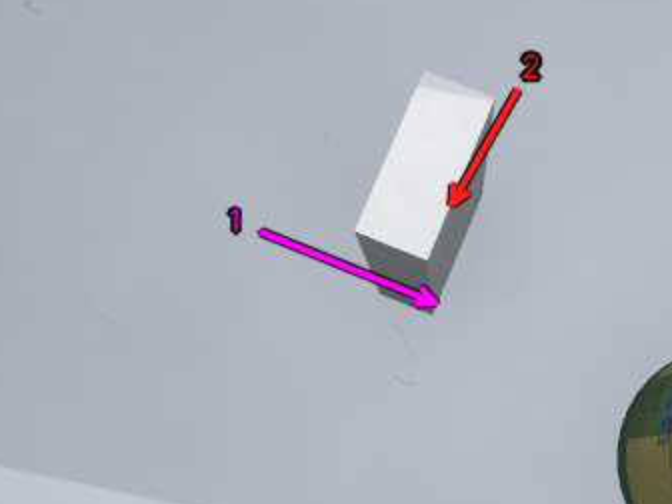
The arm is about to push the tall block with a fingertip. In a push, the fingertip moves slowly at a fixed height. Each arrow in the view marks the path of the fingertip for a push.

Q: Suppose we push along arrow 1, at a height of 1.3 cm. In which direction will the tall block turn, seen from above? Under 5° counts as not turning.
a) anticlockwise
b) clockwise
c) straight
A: a
